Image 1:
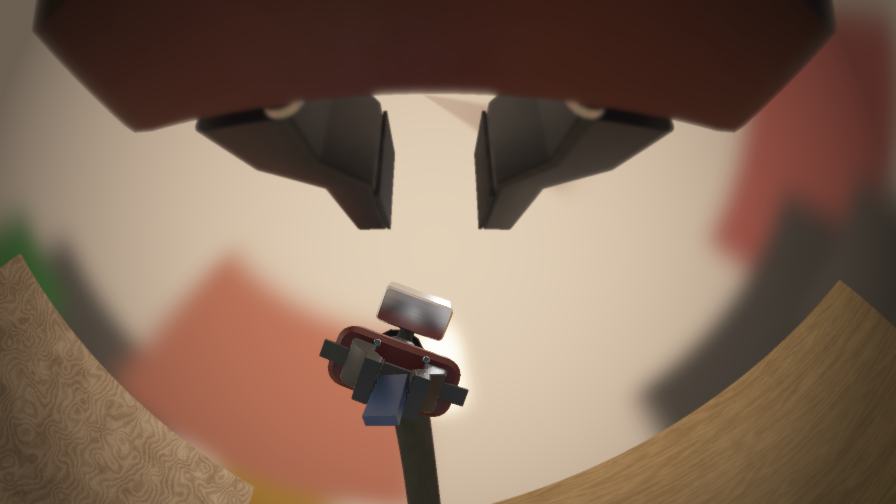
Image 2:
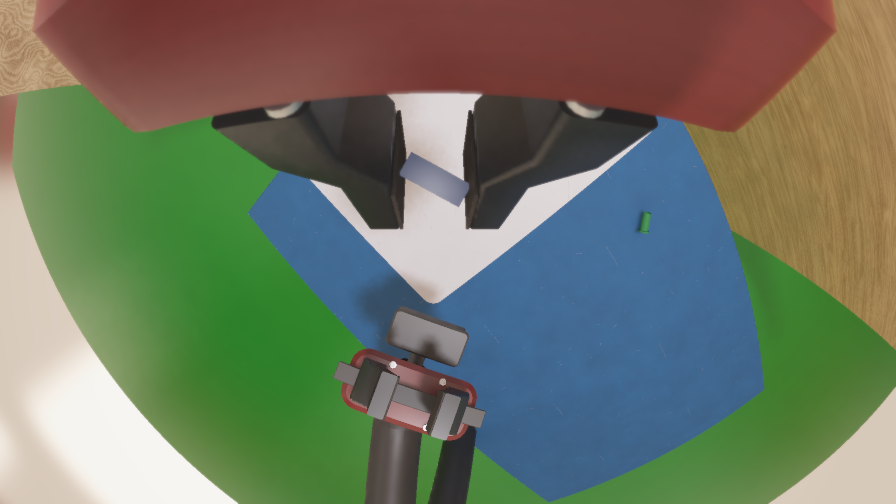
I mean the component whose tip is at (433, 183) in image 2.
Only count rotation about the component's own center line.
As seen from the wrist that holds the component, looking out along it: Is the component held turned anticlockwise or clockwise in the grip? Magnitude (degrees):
29° clockwise
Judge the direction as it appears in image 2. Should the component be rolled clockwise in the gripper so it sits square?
No
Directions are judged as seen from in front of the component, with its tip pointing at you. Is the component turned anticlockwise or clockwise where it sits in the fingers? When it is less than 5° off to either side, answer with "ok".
Anticlockwise
